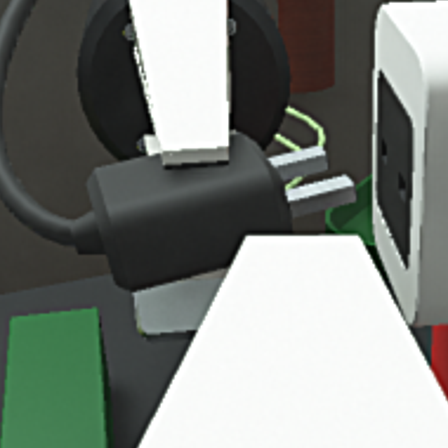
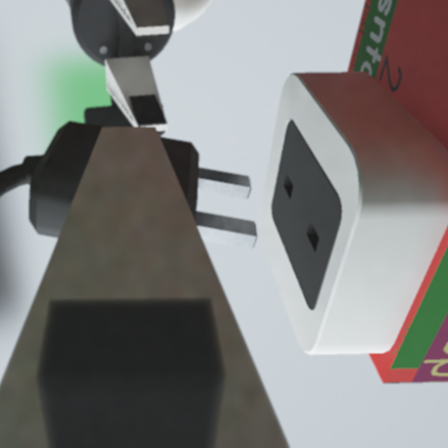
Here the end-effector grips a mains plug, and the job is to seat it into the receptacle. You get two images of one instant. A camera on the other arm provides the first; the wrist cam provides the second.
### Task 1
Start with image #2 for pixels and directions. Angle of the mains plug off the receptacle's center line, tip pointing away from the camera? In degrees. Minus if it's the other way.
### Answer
-3
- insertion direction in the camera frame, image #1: [0.99, -0.08, 0.08]
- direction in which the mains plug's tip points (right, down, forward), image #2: [0.98, 0.18, -0.04]
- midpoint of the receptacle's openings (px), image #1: (392, 168)
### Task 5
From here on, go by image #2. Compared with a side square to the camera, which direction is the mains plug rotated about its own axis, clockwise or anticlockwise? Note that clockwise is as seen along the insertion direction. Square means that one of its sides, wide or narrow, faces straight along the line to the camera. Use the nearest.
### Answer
clockwise
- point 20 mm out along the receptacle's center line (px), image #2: (225, 210)
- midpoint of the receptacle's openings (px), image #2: (299, 209)
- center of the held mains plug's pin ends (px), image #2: (252, 209)
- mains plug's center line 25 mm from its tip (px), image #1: (235, 198)
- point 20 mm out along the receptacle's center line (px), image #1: (307, 173)
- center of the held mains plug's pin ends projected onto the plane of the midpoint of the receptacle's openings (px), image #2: (299, 209)
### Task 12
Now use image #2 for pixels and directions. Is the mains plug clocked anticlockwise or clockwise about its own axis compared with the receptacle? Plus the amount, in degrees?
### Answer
2° anticlockwise
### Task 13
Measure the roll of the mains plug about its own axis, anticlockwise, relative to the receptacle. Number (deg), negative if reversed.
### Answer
+2
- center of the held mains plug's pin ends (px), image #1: (338, 171)
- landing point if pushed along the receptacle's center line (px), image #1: (392, 168)
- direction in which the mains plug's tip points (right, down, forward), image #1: [0.95, -0.28, 0.14]
